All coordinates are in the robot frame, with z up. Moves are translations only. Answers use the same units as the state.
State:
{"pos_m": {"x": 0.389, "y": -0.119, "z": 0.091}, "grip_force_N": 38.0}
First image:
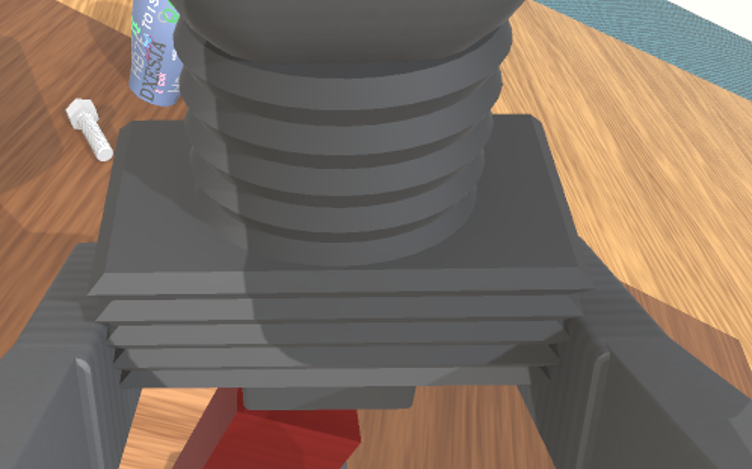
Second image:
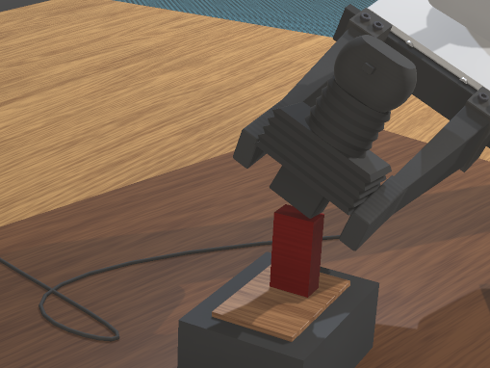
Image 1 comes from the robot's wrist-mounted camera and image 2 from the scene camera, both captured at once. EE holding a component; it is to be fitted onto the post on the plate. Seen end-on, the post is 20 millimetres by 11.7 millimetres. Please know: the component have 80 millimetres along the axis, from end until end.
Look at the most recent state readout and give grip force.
38.0 N
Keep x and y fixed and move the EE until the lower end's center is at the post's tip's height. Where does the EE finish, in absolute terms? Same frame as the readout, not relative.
{"x": 0.389, "y": -0.119, "z": 0.084}
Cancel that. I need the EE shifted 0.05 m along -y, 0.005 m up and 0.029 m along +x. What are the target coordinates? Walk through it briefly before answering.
Now at {"x": 0.389, "y": -0.119, "z": 0.091}
Move by {"x": 0.029, "y": -0.050, "z": 0.005}
x: 0.389 + 0.029 = 0.418
y: -0.119 - 0.050 = -0.169
z: 0.091 + 0.005 = 0.096
Final answer: {"x": 0.418, "y": -0.169, "z": 0.096}
